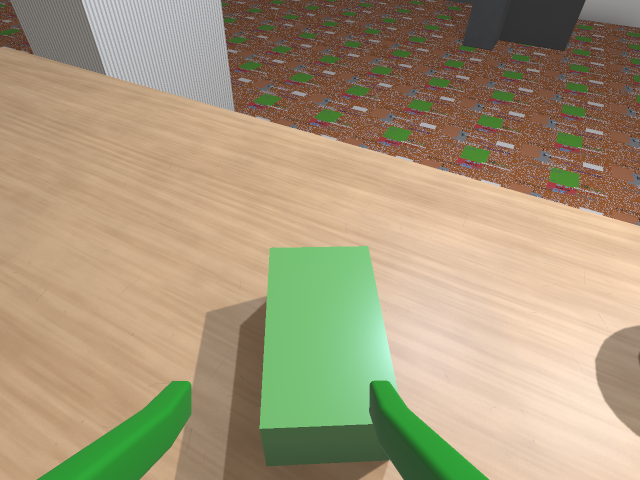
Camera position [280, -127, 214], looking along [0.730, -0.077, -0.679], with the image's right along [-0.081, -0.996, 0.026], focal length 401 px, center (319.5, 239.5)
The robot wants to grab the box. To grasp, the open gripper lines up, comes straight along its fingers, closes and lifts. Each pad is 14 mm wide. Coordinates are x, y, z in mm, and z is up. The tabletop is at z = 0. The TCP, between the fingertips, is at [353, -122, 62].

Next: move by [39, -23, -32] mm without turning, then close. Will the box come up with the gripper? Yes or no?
Yes

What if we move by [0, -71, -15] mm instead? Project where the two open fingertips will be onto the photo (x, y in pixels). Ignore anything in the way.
[368, 404] and [527, 404]

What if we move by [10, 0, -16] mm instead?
[202, 393] and [361, 392]

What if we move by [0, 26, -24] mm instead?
[139, 429] and [303, 429]

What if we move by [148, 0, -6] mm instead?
[227, 188] and [330, 190]

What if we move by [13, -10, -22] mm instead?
[229, 393] and [382, 393]

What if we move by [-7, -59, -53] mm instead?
[338, 457] and [481, 456]

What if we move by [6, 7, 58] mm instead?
[133, 289] and [364, 290]
